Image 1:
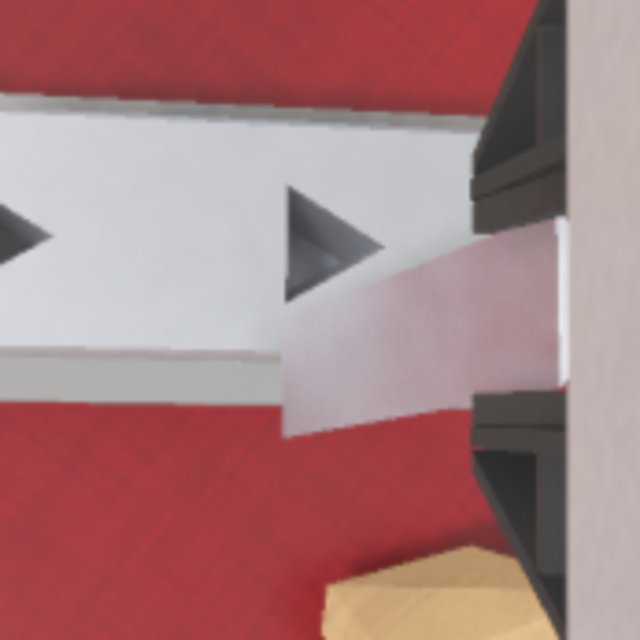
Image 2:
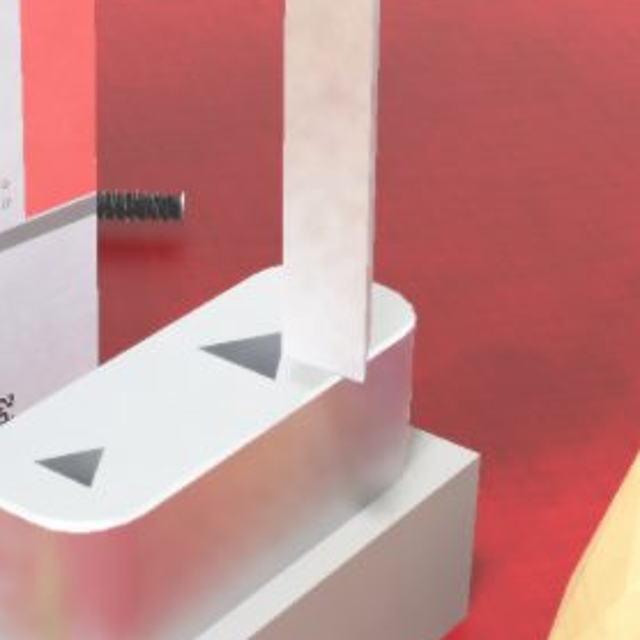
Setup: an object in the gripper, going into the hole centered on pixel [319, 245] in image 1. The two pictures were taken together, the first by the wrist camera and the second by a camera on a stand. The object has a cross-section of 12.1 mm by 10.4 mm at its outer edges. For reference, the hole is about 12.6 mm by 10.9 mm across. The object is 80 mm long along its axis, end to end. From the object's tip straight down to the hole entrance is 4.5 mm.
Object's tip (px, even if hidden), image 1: [313, 379]
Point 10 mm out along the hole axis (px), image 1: [341, 237]
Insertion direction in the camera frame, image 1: [-0.22, 0.00, 0.98]
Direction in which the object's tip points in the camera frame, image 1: [-0.26, 0.05, 0.96]
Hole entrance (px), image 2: [252, 352]
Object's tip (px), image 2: [338, 363]
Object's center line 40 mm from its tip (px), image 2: [345, 52]
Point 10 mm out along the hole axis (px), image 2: [254, 283]
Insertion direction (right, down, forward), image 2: [-0.06, 0.89, 0.45]
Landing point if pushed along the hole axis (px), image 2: [337, 395]
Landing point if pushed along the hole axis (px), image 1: [303, 380]
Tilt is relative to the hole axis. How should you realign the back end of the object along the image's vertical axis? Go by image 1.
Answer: Tilt it down
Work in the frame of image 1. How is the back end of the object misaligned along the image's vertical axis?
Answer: Tilted up
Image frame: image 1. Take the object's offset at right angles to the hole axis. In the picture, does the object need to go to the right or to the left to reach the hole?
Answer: It needs to go to the right.
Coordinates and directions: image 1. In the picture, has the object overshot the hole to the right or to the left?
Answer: It has overshot to the left.
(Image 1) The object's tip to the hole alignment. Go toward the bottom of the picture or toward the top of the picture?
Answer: Up
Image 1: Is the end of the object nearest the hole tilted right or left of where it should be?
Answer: left
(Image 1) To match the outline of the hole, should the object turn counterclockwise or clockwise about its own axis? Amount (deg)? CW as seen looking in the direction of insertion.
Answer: Clockwise, 1 degree
